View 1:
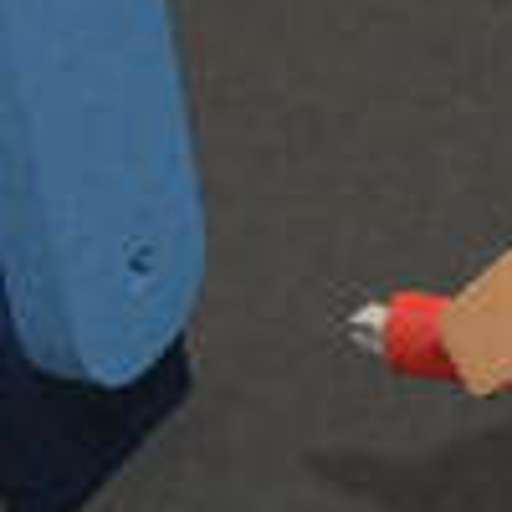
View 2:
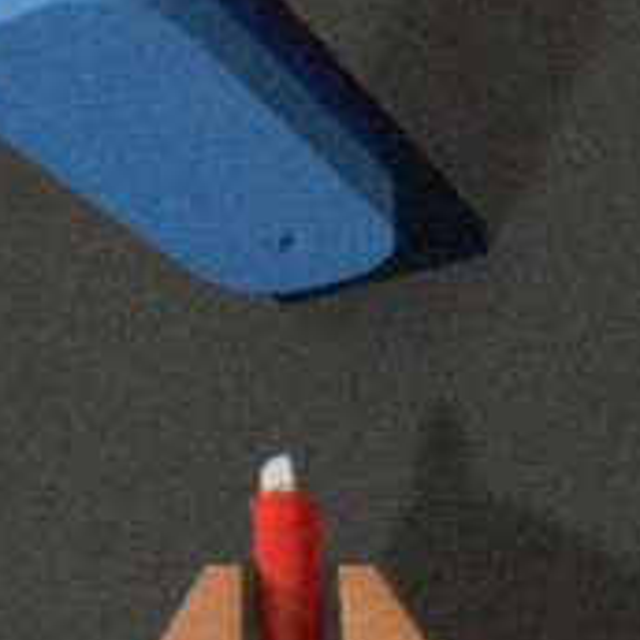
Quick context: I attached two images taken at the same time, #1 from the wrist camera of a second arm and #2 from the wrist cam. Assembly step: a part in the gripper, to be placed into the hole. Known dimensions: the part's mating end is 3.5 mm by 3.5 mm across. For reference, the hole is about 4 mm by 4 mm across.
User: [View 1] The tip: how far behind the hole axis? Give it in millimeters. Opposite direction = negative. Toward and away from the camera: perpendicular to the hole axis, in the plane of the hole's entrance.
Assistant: -1
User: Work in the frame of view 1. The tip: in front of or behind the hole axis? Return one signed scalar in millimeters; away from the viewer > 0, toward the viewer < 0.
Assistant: -1
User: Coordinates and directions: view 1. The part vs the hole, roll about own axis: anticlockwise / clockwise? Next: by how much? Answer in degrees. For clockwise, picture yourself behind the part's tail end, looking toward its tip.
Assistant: Can't tell exactly from this view: somewhere between 12.0° clockwise and 24.0° anticlockwise. I'd look again from closer, or from another side.
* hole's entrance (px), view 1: (142, 269)
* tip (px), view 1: (353, 325)
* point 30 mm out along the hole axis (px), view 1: (397, 319)
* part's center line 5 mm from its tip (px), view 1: (398, 332)
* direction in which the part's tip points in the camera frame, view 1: [-0.94, -0.15, 0.32]
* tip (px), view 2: (283, 460)
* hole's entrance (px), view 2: (288, 245)
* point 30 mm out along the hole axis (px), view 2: (290, 494)
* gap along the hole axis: 26 mm
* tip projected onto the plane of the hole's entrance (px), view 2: (281, 250)
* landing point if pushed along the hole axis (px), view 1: (136, 282)
